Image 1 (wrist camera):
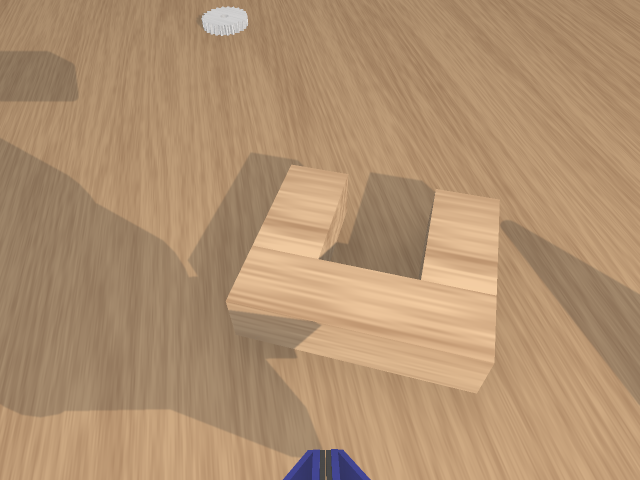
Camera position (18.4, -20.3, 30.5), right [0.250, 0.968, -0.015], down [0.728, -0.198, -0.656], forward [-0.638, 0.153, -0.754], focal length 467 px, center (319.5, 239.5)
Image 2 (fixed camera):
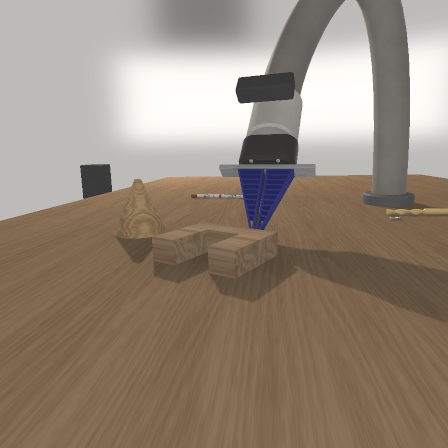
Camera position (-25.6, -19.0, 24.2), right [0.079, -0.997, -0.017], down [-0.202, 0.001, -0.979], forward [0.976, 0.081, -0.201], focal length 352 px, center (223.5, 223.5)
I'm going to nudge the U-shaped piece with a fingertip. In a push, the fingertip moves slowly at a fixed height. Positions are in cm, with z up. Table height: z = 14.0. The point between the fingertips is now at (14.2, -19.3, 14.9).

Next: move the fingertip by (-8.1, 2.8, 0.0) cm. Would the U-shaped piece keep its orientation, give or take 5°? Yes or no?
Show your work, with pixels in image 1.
The push goes from (325, 464) to (339, 253).
In image 1, it goes mostly up.
The center of mass is at (370, 274). Projected to the push's height, it's at (369, 279).
The push's line passes left of the center of mass.
Pushing up, left of the center of mass, turns it clockwise.
Answer: No

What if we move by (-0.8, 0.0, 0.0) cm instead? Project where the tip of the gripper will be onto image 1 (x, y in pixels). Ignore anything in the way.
(318, 437)
